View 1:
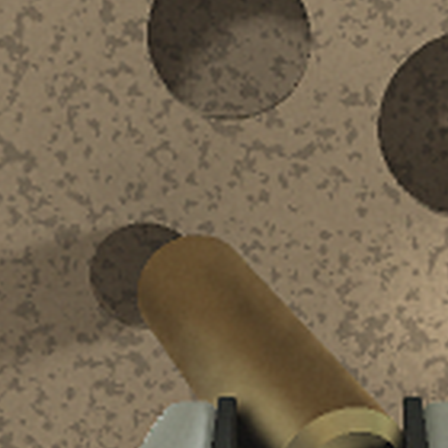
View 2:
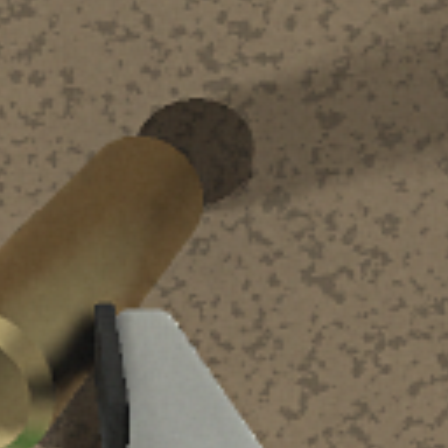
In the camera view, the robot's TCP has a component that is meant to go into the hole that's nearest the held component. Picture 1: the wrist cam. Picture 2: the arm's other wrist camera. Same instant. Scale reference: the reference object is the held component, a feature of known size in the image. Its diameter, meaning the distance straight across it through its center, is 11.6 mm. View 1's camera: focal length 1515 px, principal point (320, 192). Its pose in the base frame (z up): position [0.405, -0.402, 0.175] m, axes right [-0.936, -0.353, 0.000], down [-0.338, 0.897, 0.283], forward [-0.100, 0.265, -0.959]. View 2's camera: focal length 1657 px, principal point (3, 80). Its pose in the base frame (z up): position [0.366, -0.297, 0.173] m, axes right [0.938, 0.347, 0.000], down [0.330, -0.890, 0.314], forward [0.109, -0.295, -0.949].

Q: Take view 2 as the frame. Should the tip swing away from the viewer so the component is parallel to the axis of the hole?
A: no
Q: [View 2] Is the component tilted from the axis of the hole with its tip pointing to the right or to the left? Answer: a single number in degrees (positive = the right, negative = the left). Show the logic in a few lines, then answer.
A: Tip at (146, 190)
30 mm back along its center line: (38, 315)
If it were straight, that would be at (178, 338)
The difference has a component of 131.2 px to the left
At about 12.98 px/mm, that's 131.2 / 12.98 = 10.1 mm
Its back end leans asin(10.1 / 30) = 20° that way, so its tip points to the right
Answer: 20
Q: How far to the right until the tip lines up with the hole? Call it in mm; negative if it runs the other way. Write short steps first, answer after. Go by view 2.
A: Tip at (146, 190), hole at (193, 157)
Gap along the axis ≈ 5.6 mm
Pushed straight in, it lands at (142, 168)
Its miss has a component of 53.1 px to the left
Scale that way ≈ 10.38 px/mm
Offset = 53.1 / 10.38 = 5.1 mm
Answer: 5.1
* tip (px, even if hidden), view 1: (188, 283)
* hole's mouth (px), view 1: (146, 276)
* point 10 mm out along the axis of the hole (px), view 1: (135, 310)
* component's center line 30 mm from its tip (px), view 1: (288, 408)
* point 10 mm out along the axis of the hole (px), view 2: (205, 196)
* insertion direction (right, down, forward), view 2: [0.00, -0.31, 0.95]
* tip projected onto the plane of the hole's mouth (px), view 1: (193, 265)
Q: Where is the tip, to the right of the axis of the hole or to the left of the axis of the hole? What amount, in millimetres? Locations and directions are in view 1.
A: right, 4.4 mm
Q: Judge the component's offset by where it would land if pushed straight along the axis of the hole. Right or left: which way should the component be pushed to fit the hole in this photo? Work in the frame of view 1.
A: It should be pushed to the left.
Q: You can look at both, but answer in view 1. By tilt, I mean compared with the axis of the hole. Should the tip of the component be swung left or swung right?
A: It should be swung right.
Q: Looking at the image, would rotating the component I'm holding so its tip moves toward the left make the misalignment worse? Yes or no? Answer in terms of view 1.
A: Yes
